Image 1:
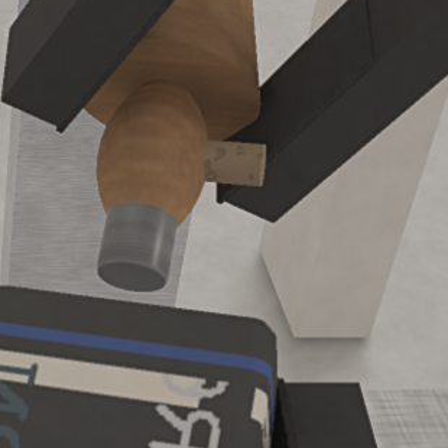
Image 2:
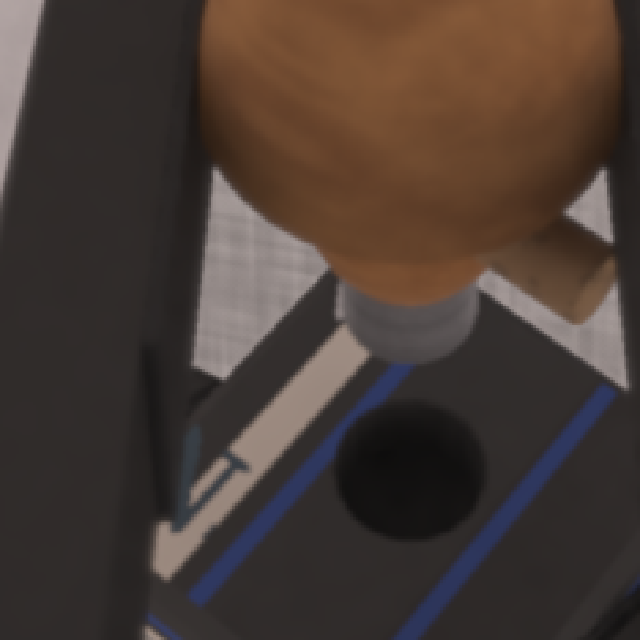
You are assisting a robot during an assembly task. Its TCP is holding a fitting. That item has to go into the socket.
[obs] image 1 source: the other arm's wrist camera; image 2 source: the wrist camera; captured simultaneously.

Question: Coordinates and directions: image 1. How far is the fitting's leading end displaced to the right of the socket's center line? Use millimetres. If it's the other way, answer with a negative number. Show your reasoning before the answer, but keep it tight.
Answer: Tip at (131, 277), socket at (140, 358)
Gap along the axis ≈ 11.8 mm
Pushed straight in, it lands at (112, 367)
Its miss has a component of 25.6 px to the left
Scale that way ≈ 8.58 px/mm
Offset = 25.6 / 8.58 = 3.0 mm
So: -3.0
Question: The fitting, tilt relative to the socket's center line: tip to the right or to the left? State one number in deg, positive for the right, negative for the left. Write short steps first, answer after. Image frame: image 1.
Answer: Tip at (131, 277)
30 mm back along its center line: (169, 70)
If it were straight, that would be at (175, 71)
The difference has a component of 5.8 px to the left
At about 7.64 px/mm, that's 5.8 / 7.64 = 0.8 mm
Its tail end leans asin(0.8 / 30) = 2° that way, so its tip points to the right
So: 2
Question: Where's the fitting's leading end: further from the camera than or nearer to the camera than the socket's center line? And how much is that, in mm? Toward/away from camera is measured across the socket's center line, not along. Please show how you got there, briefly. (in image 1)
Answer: Image 1: tip at (131, 277), socket at (140, 358)
Image 2: tip at (409, 307), socket at (410, 468)
Let g be the gap along the axis, d the offset away from image 1's camera, and s the offset to the right in image 1
s ≈ -3.0 mm
In image 1 it looks 9.4 mm out along the axis: 0.94 g - 0.34 d = 9.4
In image 2 it looks 10.4 mm out along the axis: 0.43 g + 0.82 d - 0.37 s = 10.4
Solving: g = 11.9 mm, d = 5.1 mm
So: Further, 5.1 mm
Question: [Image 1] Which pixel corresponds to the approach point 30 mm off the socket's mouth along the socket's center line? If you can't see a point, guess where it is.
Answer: (186, 134)
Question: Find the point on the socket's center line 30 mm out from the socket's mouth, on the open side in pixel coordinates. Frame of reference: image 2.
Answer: (423, 241)
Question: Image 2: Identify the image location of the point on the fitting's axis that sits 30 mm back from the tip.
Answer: (410, 35)
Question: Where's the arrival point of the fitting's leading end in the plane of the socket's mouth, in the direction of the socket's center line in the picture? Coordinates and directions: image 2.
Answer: (405, 391)
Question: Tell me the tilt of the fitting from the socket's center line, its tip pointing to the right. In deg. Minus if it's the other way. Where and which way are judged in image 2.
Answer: 1
